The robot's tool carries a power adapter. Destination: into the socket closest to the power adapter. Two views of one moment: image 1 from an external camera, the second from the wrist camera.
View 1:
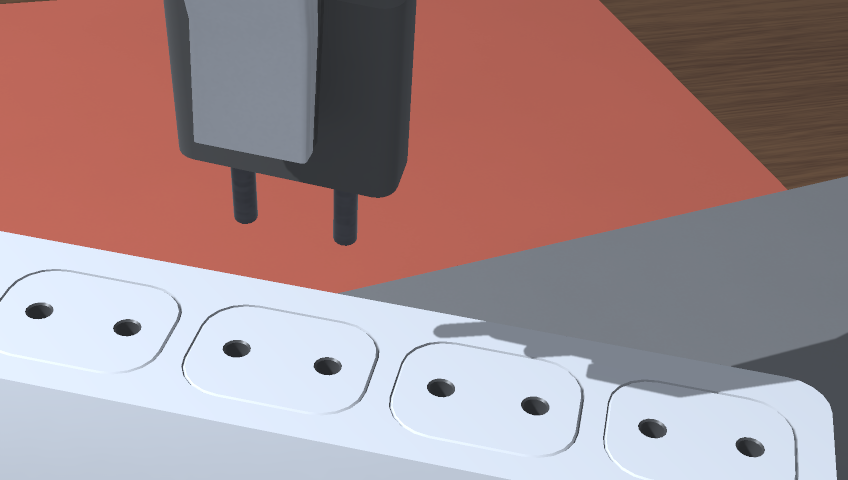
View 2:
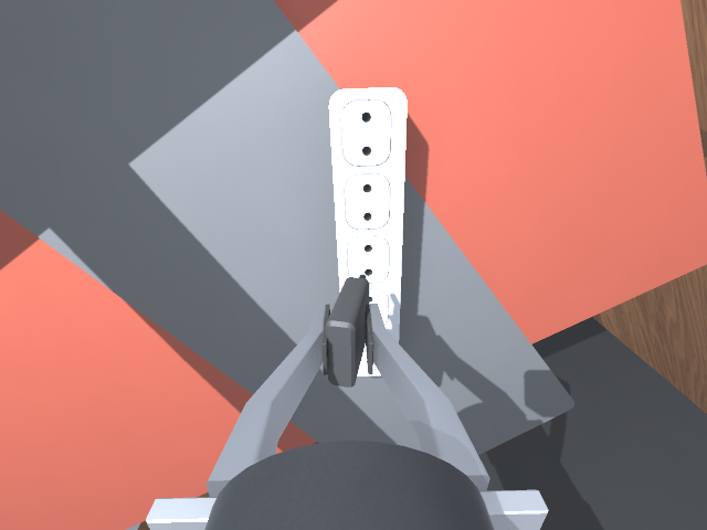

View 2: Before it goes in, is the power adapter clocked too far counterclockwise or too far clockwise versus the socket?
clockwise
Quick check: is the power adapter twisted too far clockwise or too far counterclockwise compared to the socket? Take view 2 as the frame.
clockwise
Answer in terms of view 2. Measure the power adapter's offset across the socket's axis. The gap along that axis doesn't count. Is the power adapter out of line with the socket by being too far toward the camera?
No
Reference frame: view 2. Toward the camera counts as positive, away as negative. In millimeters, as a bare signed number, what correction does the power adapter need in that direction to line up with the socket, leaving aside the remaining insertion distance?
2.7
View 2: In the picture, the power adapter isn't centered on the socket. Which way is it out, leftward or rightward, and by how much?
Leftward, 6.1 mm
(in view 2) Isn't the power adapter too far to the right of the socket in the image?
No
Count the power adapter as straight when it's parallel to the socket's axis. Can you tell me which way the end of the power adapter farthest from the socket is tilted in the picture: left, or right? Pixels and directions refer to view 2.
Left
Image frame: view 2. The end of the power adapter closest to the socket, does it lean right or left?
It leans right.
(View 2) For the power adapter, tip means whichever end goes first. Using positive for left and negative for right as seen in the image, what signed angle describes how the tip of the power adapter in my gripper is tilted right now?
-13°
